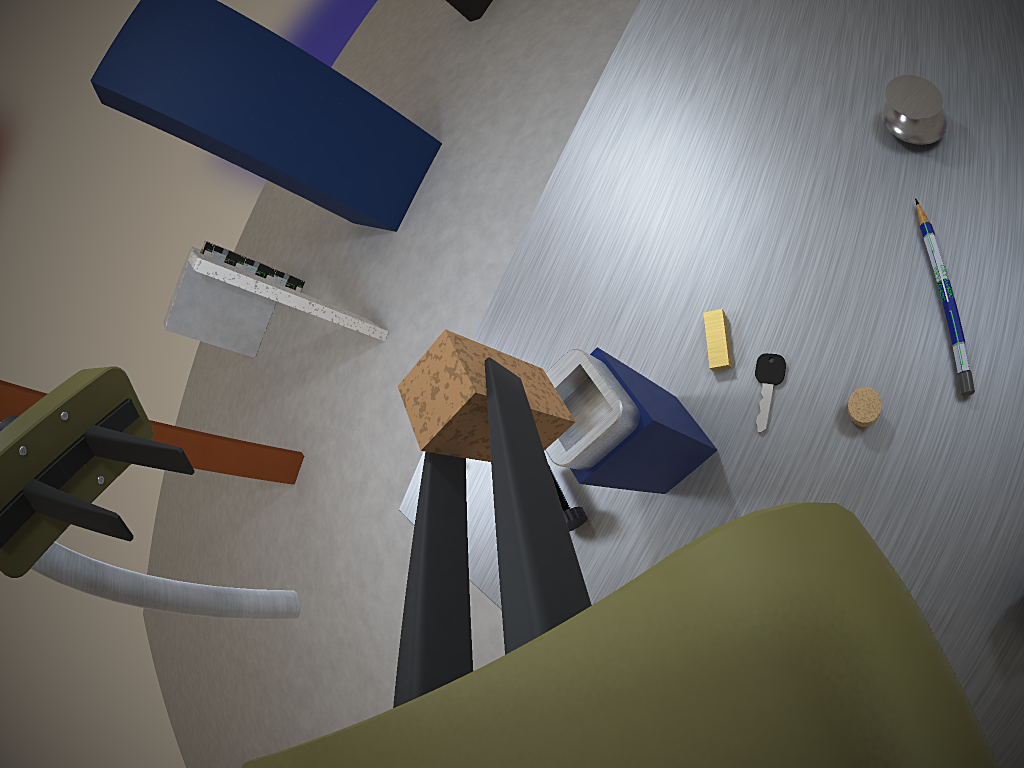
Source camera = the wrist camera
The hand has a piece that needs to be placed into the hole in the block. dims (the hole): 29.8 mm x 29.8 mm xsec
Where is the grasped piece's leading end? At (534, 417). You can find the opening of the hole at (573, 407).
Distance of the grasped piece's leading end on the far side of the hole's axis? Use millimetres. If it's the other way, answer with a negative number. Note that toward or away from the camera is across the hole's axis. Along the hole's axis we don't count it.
-14.0
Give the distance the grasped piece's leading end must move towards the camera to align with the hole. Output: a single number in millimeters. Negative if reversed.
-14.0
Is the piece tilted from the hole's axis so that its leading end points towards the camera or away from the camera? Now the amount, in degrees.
2° towards
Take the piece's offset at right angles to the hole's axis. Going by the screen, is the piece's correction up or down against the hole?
The correction is up on the screen.
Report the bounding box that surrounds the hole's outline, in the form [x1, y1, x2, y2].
[537, 363, 613, 452]
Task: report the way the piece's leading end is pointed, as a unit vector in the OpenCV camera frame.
[0.65, 0.22, 0.73]
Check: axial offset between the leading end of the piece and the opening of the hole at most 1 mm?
No
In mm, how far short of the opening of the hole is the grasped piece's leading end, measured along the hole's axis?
43.5 mm
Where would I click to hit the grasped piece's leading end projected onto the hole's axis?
(515, 385)
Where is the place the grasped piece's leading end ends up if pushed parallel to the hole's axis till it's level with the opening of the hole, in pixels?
(591, 435)
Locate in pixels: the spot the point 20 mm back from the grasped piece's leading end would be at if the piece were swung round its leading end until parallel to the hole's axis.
(500, 407)
